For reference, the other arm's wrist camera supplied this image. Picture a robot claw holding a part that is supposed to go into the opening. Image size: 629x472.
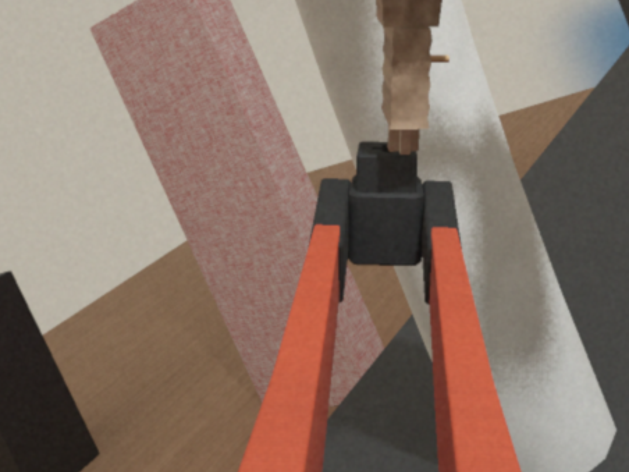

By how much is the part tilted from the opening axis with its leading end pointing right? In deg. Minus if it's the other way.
0
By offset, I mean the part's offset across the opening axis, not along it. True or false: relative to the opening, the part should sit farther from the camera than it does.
True
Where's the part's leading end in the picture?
(403, 149)
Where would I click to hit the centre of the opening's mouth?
(387, 148)
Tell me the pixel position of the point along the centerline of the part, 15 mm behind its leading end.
(405, 80)
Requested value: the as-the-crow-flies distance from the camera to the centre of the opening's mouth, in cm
15.6 cm
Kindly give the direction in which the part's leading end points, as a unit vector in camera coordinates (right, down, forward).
[-0.02, 0.97, 0.23]
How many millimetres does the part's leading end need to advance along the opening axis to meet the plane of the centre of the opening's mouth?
1 mm
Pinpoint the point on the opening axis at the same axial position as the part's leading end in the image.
(387, 143)
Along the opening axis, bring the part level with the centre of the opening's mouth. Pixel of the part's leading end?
(403, 155)
